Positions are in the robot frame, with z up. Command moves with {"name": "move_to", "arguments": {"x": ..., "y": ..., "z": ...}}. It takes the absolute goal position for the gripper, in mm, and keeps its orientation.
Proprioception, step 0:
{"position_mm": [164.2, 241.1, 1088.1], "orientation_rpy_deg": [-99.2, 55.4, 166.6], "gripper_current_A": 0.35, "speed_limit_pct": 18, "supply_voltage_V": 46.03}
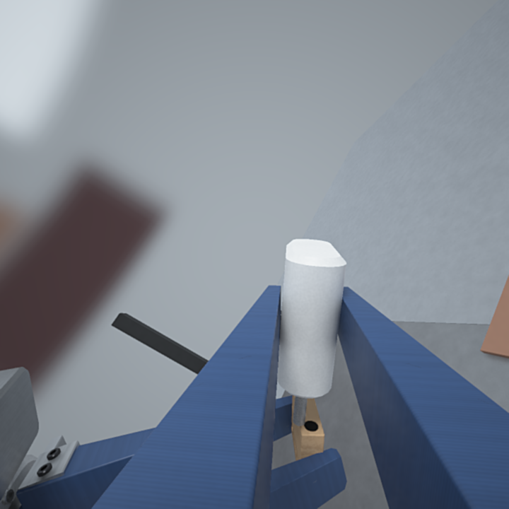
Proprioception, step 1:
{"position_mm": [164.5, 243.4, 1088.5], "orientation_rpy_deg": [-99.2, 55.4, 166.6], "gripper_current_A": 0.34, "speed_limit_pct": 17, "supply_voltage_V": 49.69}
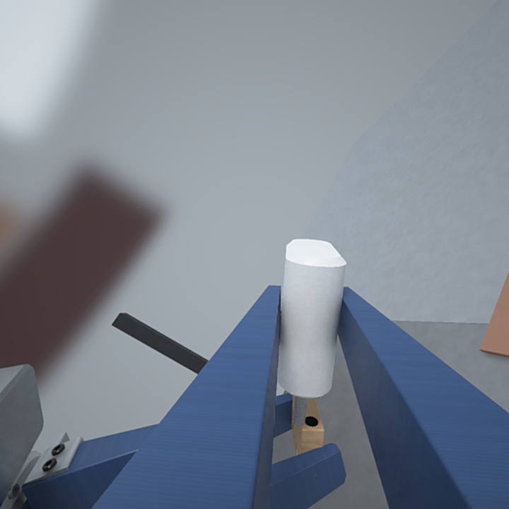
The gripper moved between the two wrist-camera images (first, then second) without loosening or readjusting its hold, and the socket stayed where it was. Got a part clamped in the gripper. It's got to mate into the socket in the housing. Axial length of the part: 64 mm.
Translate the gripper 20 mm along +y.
{"name": "move_to", "arguments": {"x": 164.5, "y": 263.4, "z": 1088.5}}
